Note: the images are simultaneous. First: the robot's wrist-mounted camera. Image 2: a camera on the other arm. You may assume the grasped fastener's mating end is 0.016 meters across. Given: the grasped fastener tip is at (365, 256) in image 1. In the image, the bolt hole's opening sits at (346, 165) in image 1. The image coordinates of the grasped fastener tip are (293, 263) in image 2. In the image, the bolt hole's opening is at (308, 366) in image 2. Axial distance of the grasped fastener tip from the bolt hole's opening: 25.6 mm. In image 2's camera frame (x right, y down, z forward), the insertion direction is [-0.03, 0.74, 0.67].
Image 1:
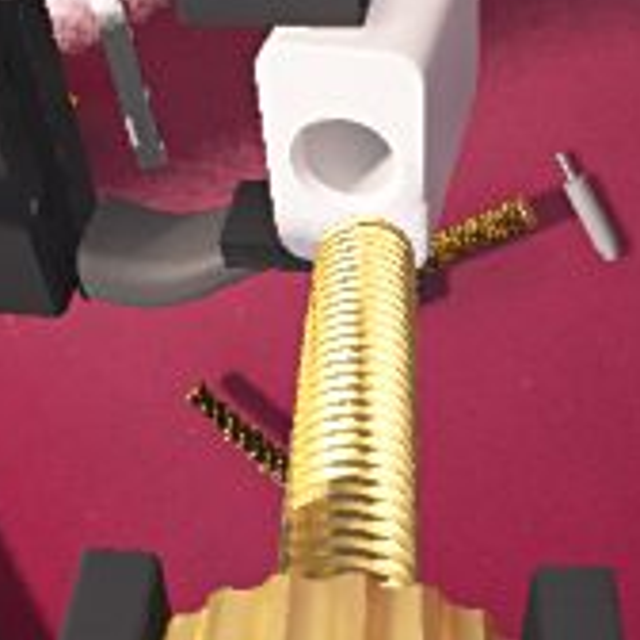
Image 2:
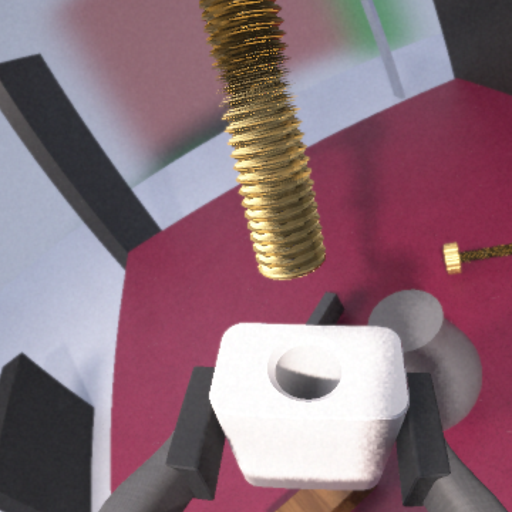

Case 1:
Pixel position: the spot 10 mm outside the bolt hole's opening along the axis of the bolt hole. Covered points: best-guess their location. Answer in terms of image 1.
(331, 201)

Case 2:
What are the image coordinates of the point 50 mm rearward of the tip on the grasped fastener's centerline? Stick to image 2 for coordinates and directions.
(245, 37)

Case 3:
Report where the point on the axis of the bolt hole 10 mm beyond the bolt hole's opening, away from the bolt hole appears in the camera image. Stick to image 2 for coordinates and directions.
(307, 342)

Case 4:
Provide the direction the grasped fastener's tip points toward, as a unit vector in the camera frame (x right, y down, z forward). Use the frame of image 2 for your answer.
[0.16, 0.86, 0.49]

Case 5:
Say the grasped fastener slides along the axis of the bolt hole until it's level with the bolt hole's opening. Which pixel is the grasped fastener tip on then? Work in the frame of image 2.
(296, 335)

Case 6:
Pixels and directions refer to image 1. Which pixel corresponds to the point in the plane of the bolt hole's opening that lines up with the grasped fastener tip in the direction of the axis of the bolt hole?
(401, 155)

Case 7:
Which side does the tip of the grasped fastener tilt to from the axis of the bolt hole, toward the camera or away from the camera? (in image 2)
toward

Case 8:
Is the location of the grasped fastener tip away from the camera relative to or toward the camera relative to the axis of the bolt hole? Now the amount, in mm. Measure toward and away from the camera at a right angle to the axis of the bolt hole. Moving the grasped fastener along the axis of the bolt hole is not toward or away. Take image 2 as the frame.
away, 10.4 mm

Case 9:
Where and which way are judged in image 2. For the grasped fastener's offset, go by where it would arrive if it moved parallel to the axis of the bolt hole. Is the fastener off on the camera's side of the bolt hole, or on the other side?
the other side

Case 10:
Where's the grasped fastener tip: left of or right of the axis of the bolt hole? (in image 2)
left

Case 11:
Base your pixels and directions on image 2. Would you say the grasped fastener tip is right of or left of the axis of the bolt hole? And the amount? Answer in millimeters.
left, 2.7 mm
